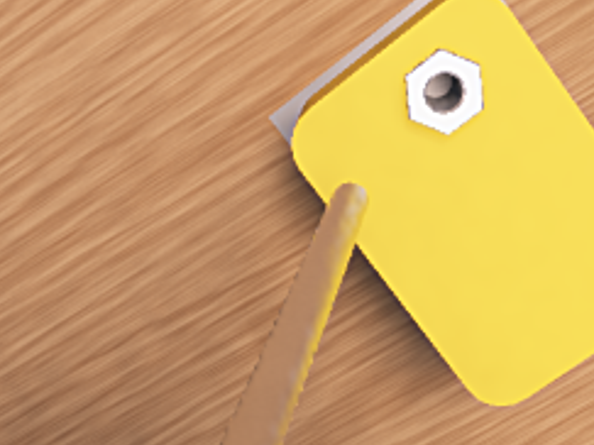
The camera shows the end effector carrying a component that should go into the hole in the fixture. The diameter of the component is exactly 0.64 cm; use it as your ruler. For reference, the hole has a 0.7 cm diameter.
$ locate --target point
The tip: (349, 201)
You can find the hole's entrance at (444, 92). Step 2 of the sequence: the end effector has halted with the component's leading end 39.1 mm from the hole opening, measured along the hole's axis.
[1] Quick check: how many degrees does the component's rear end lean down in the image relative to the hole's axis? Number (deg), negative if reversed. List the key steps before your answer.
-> Tip at (349, 201)
50 mm back along its center line: (301, 320)
If it were straight, that would be at (349, 268)
The difference has a component of 55.1 px down in the image
At about 7.34 px/mm, that's 55.1 / 7.34 = 7.5 mm
Its rear end leans asin(7.5 / 50) = 9° that way, so its tip points up in the image
=> +9
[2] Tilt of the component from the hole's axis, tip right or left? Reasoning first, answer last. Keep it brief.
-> Tip at (349, 201)
50 mm back along its center line: (301, 320)
If it were straight, that would be at (349, 268)
The difference has a component of 45.9 px left
At about 7.56 px/mm, that's 45.9 / 7.56 = 6.1 mm
Its rear end leans asin(6.1 / 50) = 7° that way, so its tip points right
=> right
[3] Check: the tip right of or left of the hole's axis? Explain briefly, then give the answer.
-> Tip at (349, 201), hole at (444, 92)
Gap along the axis ≈ 39.1 mm
Pushed straight in, it lands at (350, 166)
Its miss has a component of 90.6 px left
Scale that way ≈ 5.19 px/mm
Offset = 90.6 / 5.19 = 17.5 mm
=> left
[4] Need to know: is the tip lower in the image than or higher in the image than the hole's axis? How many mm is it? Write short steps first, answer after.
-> Tip at (349, 201), hole at (444, 92)
Gap along the axis ≈ 39.1 mm
Pushed straight in, it lands at (350, 166)
Its miss has a component of 75.0 px down in the image
Scale that way ≈ 5.25 px/mm
Offset = 75.0 / 5.25 = 14.3 mm
=> lower, 14.3 mm
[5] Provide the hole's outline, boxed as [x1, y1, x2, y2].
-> [426, 73, 463, 111]
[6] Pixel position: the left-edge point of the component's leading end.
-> (331, 200)
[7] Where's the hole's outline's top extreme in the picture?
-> (445, 73)
